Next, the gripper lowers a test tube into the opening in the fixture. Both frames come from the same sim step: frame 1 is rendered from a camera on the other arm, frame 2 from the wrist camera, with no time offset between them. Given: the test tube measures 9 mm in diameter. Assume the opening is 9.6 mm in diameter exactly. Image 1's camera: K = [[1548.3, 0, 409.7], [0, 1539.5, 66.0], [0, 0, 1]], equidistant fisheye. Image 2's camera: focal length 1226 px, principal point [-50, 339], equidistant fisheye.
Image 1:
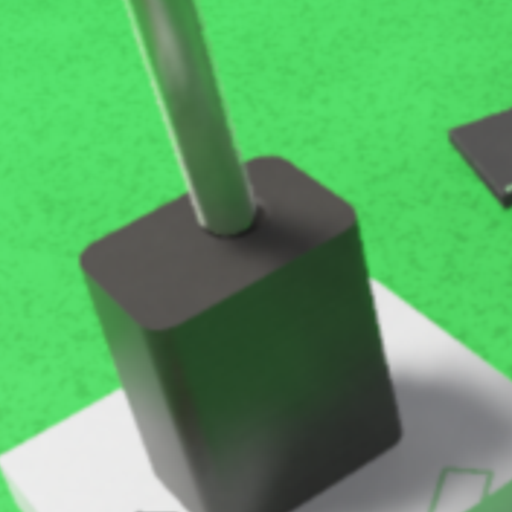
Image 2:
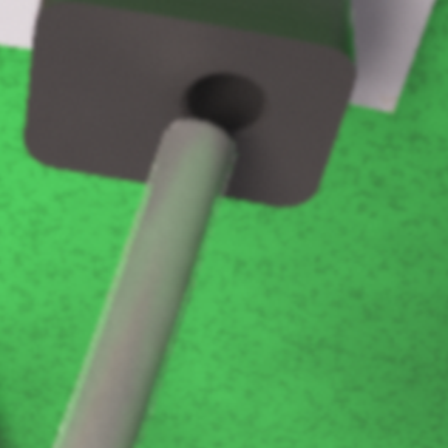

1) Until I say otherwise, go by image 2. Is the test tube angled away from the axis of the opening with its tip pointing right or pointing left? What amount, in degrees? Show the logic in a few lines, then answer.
Tip at [202, 138]
30 mm back along its center line: [126, 365]
If it were straight, that would be at [185, 334]
The difference has a component of 59.6 px left
At about 9.19 px/mm, that's 59.6 / 9.19 = 6.5 mm
Its rear end leans asin(6.5 / 30) = 13° that way, so its tip points right
So: Right, 13 degrees

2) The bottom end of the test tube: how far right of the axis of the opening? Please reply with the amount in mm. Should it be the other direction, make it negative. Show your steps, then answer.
Tip at [202, 138], opening at [225, 106]
Gap along the axis ≈ 3.5 mm
Pushed straight in, it lands at [203, 118]
Its miss has a component of 20.7 px left
Scale that way ≈ 8.18 px/mm
Offset = 20.7 / 8.18 = 2.5 mm
So: -2.5

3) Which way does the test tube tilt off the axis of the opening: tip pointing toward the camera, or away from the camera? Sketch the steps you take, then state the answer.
If it were straight, the test tube would be seen about 43° from end-on
It's seen about 63° from end-on
Its rear end leans 63 - 43 = 20° away from the camera, so its tip points toward the camera
So: Toward

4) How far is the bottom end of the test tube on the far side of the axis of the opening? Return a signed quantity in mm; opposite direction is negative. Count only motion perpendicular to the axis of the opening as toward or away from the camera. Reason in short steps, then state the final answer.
Image 2: tip at [202, 138], opening at [225, 106]
Image 1: tip at [227, 212], opening at [235, 216]
Let g be the gap along the axis, d the offset away from image 2's camera, and s the offset to the right in image 2
s ≈ -2.5 mm
In image 2 it looks 4.0 mm out along the axis: 0.66 g + 0.75 d + 0.01 s = 4.0
In image 1 it looks 1.0 mm out along the axis: 0.82 g - 0.49 d + 0.3 s = 1.0
Solving: g = 3.5 mm, d = 2.3 mm
So: +2.3
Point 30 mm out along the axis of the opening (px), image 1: [193, 53]
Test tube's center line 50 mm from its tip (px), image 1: [164, 8]
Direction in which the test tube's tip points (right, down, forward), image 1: [0.06, 0.59, 0.80]
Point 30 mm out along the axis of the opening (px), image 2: [213, 297]
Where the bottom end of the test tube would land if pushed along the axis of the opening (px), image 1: [232, 230]
